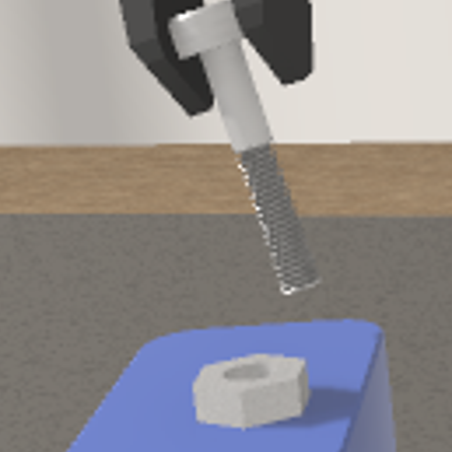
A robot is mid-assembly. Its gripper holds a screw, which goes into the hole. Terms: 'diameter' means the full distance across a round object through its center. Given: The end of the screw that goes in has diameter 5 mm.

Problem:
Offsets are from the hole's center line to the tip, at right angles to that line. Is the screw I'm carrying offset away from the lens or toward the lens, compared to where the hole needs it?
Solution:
It's offset away from the lens.

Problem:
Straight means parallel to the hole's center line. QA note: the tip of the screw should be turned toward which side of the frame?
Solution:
Left

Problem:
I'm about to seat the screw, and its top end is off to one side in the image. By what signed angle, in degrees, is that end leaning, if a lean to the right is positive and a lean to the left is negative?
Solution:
-12°

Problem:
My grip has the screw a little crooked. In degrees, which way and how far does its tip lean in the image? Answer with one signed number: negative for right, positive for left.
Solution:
-12°

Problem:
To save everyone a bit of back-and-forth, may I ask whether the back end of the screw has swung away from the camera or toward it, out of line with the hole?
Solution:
Away

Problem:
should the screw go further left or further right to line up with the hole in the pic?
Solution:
further left

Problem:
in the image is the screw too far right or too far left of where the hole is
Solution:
too far right
